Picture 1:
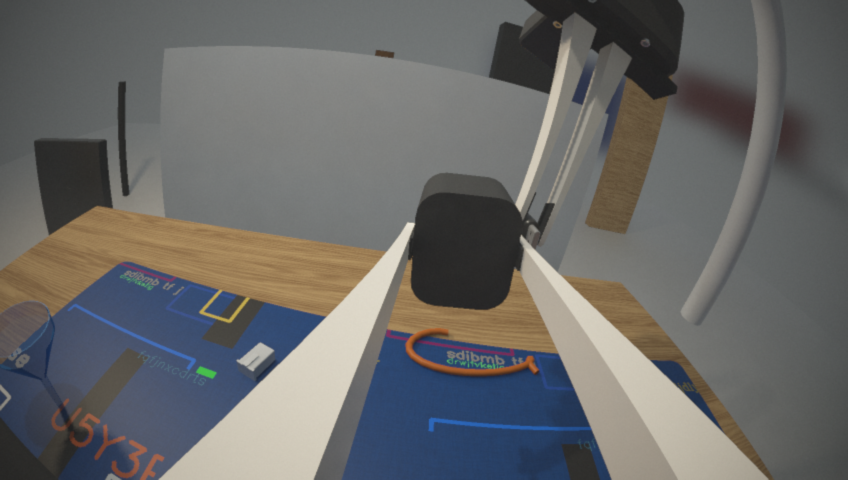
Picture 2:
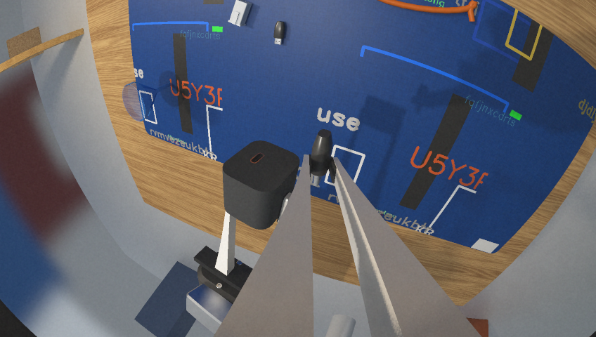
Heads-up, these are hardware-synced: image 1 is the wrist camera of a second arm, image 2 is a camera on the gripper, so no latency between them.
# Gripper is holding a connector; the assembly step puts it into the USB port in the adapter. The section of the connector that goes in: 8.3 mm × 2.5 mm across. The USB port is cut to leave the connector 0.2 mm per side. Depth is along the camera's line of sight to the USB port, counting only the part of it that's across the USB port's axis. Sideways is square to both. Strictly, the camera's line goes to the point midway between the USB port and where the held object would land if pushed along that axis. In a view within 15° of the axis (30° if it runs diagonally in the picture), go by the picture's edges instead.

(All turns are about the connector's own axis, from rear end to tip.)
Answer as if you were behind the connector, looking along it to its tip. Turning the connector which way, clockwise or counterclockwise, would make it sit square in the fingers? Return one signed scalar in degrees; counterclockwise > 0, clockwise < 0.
18

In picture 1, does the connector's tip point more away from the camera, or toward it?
Toward

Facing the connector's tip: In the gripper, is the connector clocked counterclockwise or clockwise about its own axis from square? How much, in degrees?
18° counterclockwise

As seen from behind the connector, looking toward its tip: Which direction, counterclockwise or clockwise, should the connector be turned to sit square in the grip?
Counterclockwise

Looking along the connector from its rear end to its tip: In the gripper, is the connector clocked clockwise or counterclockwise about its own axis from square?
Clockwise
